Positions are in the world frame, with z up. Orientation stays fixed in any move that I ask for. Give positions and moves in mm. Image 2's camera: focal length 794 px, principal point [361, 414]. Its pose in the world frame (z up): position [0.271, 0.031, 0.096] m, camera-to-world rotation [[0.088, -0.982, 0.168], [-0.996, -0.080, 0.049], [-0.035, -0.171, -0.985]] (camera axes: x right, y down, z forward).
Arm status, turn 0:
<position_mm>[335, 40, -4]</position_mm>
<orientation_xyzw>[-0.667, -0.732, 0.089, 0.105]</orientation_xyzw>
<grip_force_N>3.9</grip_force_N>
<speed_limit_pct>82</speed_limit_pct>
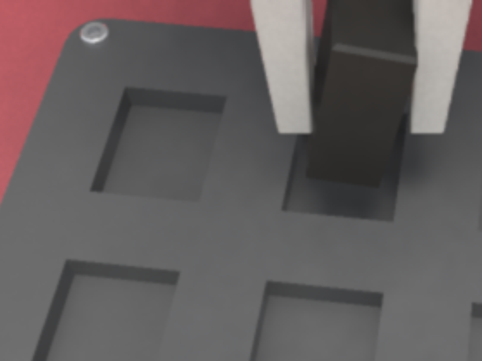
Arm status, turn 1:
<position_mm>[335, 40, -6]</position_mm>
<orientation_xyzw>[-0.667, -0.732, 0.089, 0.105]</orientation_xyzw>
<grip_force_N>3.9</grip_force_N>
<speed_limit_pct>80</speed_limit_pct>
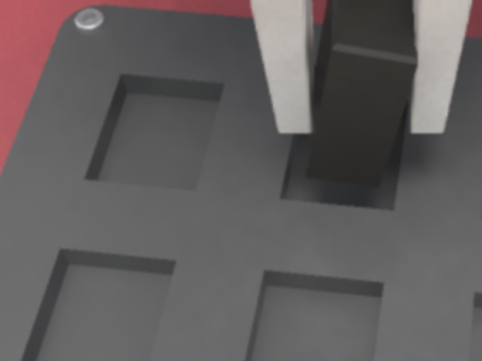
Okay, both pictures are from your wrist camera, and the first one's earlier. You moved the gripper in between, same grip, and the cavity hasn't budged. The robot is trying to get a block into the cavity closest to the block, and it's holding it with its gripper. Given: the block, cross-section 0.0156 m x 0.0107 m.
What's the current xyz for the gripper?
[335, 40, -6]
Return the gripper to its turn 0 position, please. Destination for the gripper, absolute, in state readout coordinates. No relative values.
[335, 40, -4]
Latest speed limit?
80%
